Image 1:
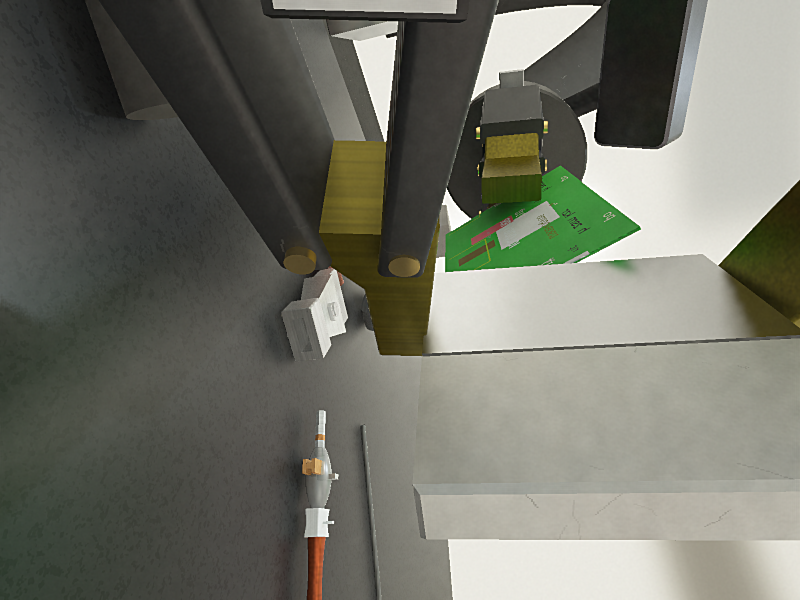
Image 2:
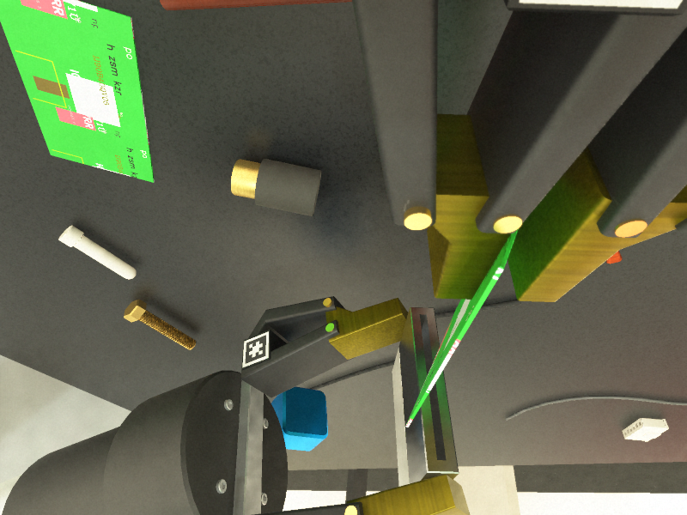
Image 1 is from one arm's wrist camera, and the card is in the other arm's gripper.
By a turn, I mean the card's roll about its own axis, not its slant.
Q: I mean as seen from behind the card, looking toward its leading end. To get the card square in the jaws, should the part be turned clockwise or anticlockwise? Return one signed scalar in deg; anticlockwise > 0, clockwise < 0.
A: 27

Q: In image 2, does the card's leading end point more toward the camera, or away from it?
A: Away

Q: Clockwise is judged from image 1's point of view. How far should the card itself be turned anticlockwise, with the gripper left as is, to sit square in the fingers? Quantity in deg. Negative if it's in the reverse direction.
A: -27

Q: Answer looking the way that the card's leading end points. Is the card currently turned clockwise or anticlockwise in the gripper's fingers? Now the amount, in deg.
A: Clockwise, 27°
